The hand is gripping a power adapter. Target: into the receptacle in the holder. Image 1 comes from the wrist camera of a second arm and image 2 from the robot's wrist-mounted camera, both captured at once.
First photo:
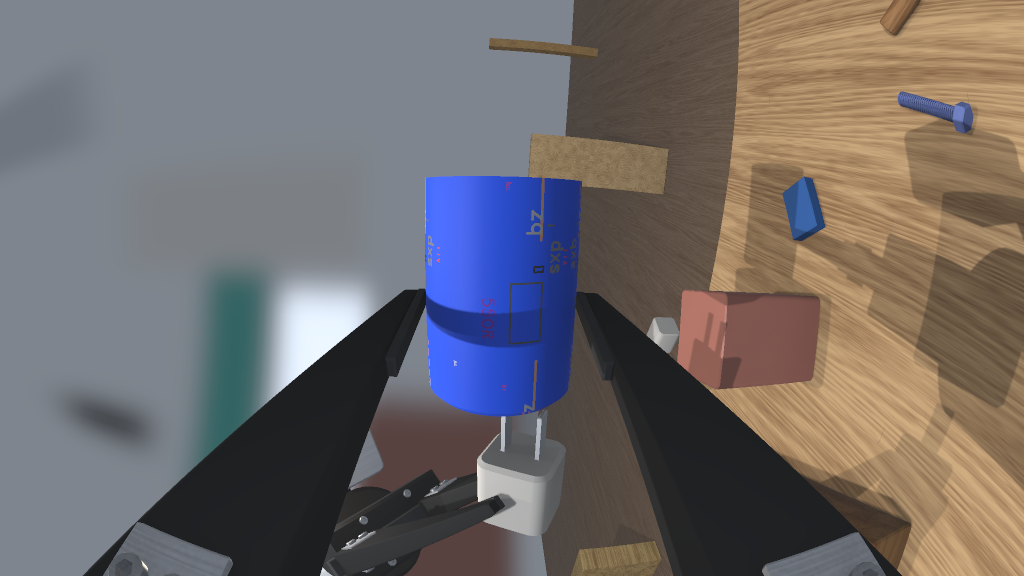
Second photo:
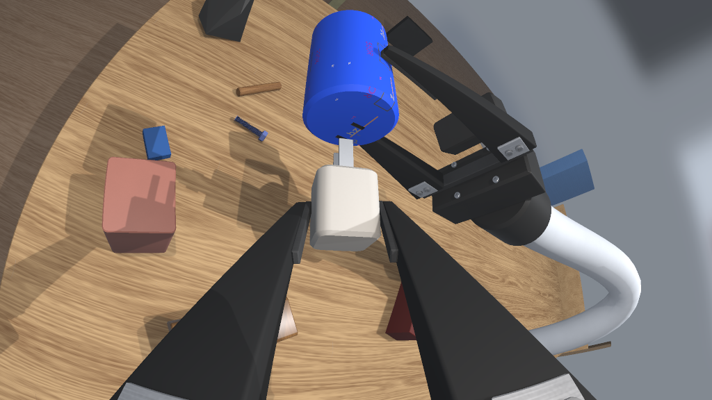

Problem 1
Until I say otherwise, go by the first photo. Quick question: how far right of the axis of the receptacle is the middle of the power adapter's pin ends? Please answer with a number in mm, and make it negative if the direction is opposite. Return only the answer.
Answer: 1
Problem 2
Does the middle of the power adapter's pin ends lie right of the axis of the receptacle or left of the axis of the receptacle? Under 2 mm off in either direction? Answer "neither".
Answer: neither
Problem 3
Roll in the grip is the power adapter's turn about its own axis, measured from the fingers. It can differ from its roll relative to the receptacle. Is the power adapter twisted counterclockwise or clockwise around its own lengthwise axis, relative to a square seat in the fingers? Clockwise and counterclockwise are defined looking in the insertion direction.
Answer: Clockwise
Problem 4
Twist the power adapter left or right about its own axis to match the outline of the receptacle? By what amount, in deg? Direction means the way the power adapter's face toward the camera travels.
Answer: Right, 24°
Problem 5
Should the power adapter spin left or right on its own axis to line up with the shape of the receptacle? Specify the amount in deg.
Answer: Right, 24°
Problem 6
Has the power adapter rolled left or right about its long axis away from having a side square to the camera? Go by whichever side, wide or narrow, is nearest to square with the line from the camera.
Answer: Left
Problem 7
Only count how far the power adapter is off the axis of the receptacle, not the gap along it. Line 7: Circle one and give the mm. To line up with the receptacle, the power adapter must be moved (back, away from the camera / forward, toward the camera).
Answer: Forward, toward the camera, 3 mm
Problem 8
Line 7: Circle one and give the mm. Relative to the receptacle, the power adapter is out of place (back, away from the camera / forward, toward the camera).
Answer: Back, away from the camera, 3 mm
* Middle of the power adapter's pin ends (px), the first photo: (524, 409)
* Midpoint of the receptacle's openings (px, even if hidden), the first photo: (521, 390)
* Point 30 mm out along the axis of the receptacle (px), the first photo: (518, 464)
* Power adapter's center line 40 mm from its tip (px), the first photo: (520, 497)
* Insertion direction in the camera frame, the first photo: [0.03, -0.97, -0.23]
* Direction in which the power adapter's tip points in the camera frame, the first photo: [0.03, -0.97, -0.23]
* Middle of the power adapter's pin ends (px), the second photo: (342, 146)
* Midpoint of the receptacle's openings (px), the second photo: (349, 132)
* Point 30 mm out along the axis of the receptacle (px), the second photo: (350, 187)
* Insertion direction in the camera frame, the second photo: [-0.03, -0.92, 0.39]
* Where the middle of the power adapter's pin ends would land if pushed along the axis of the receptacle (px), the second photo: (342, 131)
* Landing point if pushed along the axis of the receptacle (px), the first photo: (525, 386)
